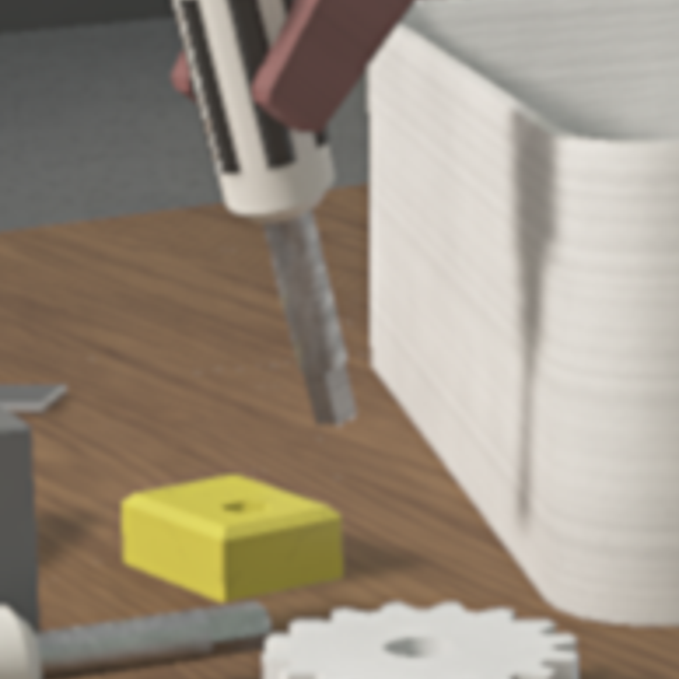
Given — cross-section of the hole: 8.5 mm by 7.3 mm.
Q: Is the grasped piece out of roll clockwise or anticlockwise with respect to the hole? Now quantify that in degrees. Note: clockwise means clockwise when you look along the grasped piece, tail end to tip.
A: Hard to tell from this view: probably between 12° clockwise and 22° anticlockwise. A closer look or another angle would help.
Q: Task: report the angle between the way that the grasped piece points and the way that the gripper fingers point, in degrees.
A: 54°
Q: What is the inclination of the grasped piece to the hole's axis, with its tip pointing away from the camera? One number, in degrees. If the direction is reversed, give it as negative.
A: 12
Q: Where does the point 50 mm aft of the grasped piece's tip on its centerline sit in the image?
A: (268, 138)
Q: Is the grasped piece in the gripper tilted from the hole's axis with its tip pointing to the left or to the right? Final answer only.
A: Right
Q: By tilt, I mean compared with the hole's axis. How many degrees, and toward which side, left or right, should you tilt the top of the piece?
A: 12 degrees, right
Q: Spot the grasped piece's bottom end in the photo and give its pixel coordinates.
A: (335, 417)
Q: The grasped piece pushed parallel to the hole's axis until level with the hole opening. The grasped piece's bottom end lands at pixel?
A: (336, 523)
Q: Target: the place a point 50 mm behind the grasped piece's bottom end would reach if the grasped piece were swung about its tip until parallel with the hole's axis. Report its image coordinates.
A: (332, 111)
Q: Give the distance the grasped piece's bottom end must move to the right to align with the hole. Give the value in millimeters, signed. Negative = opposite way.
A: -15.1
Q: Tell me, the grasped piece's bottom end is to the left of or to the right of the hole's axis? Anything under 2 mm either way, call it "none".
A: Right
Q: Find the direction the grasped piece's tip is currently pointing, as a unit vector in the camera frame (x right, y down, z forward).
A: [0.31, 0.84, 0.44]
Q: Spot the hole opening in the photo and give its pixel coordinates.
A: (244, 506)
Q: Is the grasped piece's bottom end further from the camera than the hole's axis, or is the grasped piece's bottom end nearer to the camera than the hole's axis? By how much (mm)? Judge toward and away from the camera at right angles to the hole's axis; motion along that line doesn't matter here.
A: Hard to tell from this view: probably between 22.0 mm nearer and 11.0 mm nearer. I'd look again from closer, or from another side.
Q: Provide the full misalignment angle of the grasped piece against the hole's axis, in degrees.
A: 17°
